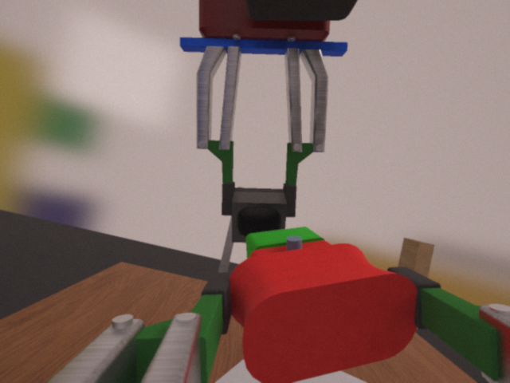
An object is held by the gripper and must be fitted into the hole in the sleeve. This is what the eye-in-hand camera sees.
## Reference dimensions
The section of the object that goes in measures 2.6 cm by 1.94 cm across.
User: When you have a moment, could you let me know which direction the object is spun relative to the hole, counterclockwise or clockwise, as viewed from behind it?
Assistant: Counterclockwise
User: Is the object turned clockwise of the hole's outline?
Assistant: No.
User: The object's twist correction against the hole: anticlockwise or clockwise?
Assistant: The twist correction is clockwise.
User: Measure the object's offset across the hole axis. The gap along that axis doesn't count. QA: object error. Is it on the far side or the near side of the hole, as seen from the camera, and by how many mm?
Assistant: Near side, 1.1 mm
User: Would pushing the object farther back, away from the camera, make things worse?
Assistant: No
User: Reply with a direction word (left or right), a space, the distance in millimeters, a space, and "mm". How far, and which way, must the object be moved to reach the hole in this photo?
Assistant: left 4.5 mm
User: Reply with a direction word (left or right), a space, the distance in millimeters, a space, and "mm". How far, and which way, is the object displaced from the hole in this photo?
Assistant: right 4.5 mm
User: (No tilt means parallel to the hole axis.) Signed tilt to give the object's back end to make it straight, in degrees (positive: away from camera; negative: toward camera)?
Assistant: +8°
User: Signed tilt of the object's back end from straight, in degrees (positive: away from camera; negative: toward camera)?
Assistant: -8°
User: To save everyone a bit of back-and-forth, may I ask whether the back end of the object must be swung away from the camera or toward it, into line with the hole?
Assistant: Away
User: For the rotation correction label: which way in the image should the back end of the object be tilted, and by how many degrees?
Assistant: Left, 14°
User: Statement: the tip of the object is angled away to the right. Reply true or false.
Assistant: false
